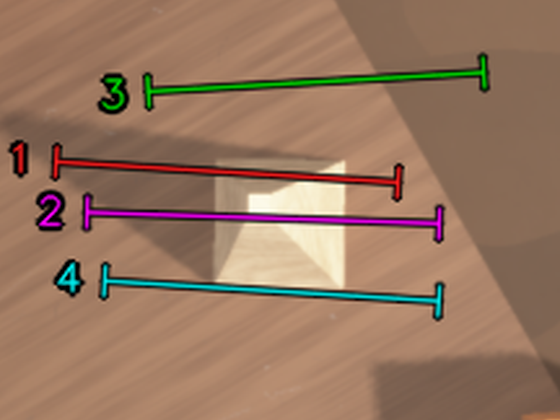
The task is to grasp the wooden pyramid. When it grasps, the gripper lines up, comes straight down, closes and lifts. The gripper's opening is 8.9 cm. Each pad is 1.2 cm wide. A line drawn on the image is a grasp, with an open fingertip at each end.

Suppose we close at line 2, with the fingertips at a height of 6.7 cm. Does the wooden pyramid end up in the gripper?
Yes
